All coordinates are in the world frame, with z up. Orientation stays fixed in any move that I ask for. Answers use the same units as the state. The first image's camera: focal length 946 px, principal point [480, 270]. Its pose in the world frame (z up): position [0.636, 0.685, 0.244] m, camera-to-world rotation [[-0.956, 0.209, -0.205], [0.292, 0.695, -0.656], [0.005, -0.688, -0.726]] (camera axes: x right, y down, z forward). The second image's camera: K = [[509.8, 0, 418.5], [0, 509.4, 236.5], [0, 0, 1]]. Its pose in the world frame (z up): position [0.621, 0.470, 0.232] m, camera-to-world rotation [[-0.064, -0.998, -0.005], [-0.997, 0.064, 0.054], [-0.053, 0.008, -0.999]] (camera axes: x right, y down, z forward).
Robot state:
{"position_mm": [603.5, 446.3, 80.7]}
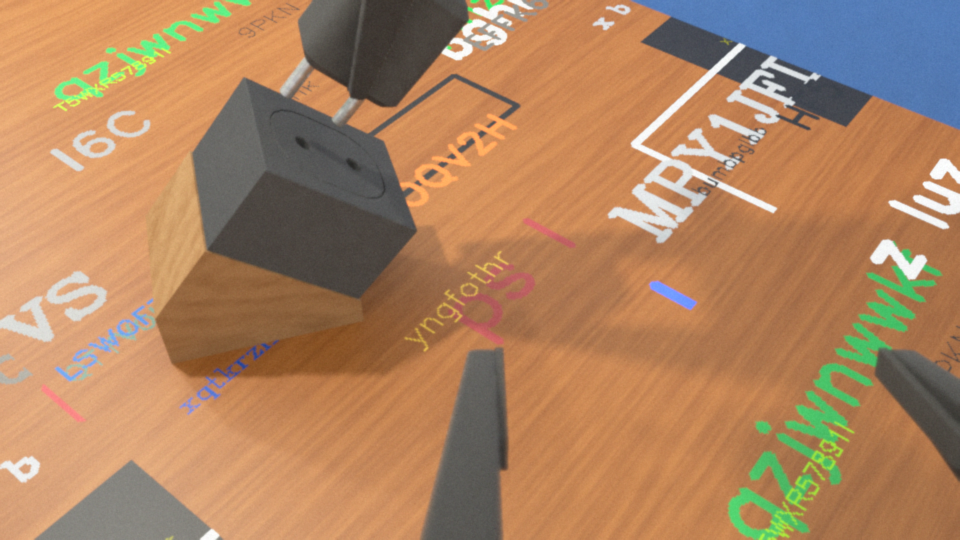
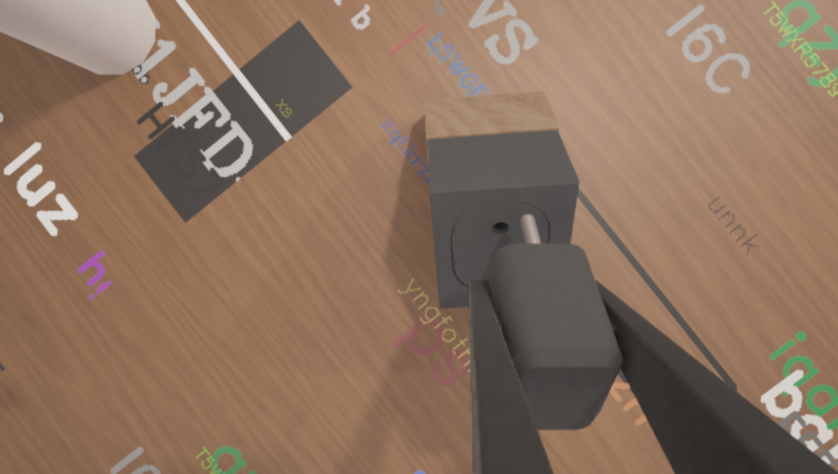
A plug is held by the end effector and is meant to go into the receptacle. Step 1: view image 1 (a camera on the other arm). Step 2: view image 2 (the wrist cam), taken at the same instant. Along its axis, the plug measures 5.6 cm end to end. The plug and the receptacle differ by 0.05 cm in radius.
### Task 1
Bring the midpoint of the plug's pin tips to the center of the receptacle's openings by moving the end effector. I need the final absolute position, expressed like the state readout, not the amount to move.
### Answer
[600.6, 452.3, 67.3]

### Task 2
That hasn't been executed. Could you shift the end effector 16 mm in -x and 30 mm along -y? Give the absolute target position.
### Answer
[587.5, 416.3, 80.7]
